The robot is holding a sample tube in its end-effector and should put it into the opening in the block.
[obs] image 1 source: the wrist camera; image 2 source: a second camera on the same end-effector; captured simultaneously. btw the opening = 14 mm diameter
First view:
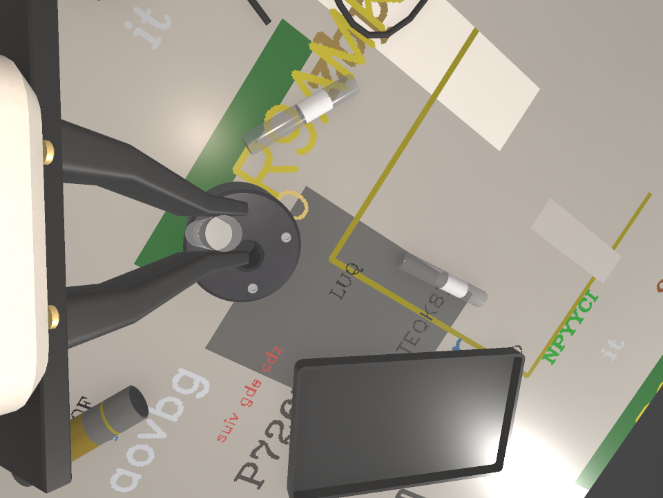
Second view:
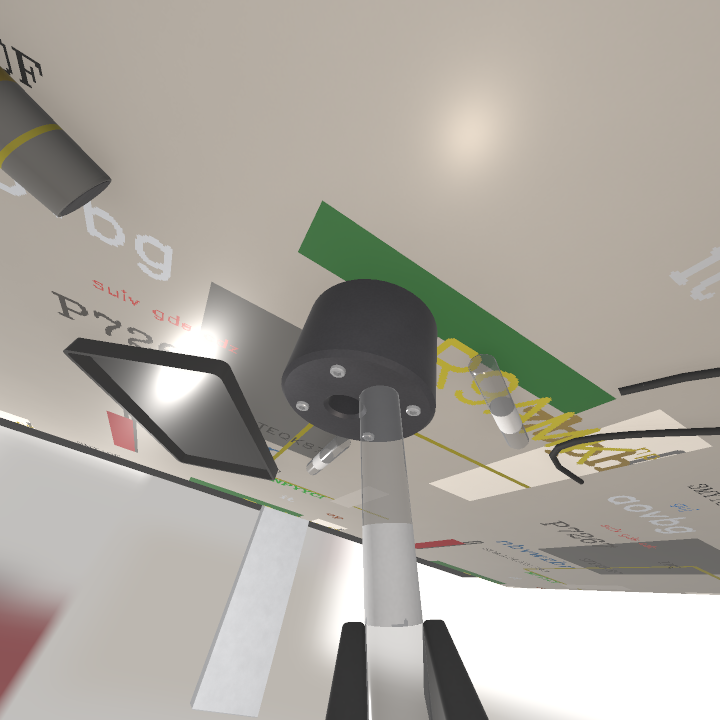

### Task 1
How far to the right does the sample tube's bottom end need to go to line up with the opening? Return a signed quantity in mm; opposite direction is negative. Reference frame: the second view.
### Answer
-10.2
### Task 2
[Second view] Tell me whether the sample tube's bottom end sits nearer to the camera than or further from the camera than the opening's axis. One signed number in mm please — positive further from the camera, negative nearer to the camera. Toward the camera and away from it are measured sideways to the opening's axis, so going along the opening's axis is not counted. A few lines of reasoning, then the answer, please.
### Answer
The second view: tip at (378, 394), opening at (344, 407)
The first view: tip at (198, 233), opening at (247, 255)
Let g be the gap along the axis, d the offset away from the second view's camera, and s the offset to the right in the second view
s ≈ 10.2 mm
In the second view it looks -6.3 mm out along the axis: 0.86 g + 0.51 d - 0.03 s = -6.3
In the first view it looks -17.6 mm across the axis (right is positive): 0.89 d + 0.46 s = -17.6
Solving: g = 7.9 mm, d = -25.0 mm
Final answer: -25.0
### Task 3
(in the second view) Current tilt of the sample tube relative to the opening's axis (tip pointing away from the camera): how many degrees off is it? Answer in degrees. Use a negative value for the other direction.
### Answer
-6
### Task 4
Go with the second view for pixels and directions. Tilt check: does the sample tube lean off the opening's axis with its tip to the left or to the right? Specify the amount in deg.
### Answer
12° left
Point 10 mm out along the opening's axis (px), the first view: (249, 261)
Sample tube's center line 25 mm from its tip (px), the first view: (205, 233)
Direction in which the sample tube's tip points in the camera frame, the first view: [-0.39, -0.03, 0.92]
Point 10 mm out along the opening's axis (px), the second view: (339, 431)
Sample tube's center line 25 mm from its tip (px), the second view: (384, 481)
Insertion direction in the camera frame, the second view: [0.18, -0.74, 0.65]
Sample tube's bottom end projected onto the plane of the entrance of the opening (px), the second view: (382, 373)
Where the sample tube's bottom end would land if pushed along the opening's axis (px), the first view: (198, 230)
